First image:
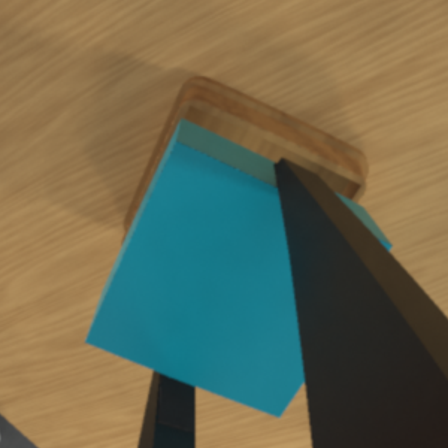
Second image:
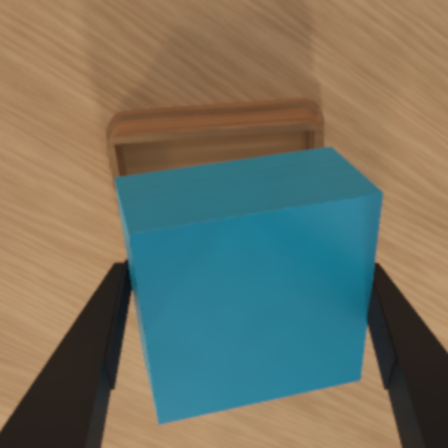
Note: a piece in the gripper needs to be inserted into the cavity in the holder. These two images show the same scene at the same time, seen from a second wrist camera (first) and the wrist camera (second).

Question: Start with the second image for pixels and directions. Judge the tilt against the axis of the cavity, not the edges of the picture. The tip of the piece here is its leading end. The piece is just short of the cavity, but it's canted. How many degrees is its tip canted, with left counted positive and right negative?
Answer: +14.4°
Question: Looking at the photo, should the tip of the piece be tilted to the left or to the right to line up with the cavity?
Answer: To the right.
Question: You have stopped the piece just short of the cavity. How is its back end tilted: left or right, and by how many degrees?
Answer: Right, 14.4°
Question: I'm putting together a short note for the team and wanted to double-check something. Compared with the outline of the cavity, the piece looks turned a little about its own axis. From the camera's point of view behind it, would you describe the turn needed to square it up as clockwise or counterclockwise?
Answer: Counterclockwise
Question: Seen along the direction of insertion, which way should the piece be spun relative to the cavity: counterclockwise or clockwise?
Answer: It should be spun counterclockwise.
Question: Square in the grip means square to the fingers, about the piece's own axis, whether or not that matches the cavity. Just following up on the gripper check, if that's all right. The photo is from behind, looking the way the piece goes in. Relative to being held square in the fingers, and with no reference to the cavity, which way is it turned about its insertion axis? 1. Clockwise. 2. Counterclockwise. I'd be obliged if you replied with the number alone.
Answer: 2
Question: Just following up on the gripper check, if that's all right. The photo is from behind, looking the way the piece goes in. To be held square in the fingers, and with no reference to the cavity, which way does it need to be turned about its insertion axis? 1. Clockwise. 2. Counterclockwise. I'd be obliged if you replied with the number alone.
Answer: 1
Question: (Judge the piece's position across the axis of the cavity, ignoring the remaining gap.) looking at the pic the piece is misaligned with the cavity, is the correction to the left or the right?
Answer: to the left
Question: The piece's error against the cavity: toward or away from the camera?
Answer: Toward
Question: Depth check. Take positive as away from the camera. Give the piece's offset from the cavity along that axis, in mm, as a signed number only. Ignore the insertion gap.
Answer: -2.4
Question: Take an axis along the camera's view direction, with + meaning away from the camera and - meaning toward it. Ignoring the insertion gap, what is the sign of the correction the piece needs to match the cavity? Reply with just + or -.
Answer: +
